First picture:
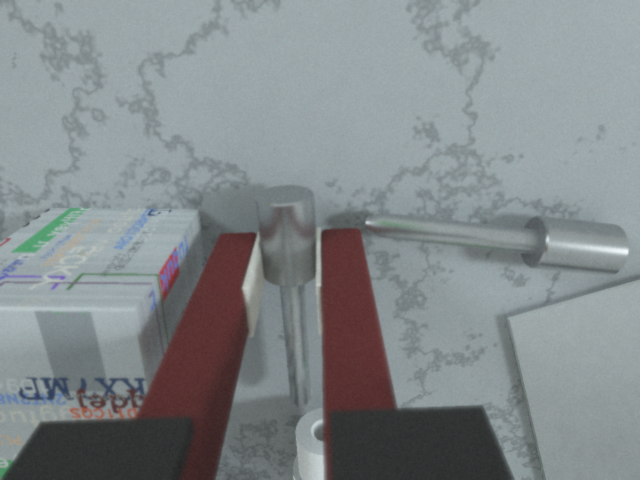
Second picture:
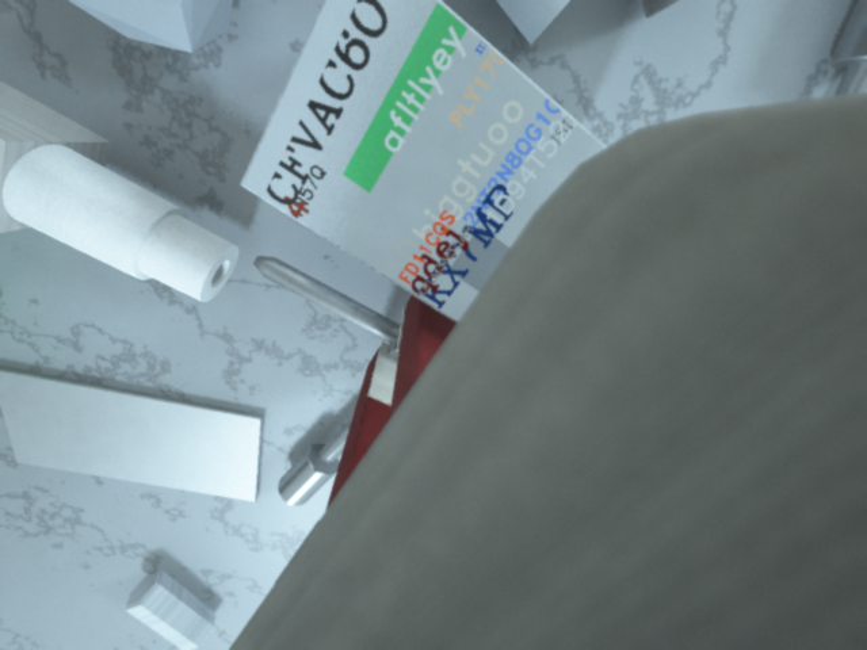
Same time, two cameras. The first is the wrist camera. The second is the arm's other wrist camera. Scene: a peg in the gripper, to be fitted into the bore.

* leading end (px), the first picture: (301,405)
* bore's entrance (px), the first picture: (325,430)
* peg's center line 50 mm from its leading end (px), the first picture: (290,270)
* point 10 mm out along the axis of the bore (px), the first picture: (324,406)
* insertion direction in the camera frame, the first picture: [0.04, 0.90, 0.42]
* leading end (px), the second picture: (256,260)
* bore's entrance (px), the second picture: (220,274)
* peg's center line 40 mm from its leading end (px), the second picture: (373,322)
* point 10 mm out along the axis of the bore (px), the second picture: (253,290)
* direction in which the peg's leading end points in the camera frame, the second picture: [-0.85, -0.47, -0.22]
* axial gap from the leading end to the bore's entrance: 0.0063 m
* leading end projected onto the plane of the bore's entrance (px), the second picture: (235,249)
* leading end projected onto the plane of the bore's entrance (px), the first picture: (303,419)

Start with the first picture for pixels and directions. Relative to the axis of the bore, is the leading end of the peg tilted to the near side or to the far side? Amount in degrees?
0 deg

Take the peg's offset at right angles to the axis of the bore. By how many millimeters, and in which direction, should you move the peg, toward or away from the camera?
5.0 mm toward the camera

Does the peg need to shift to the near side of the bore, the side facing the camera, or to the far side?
near

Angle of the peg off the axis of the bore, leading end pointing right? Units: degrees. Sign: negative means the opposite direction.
0
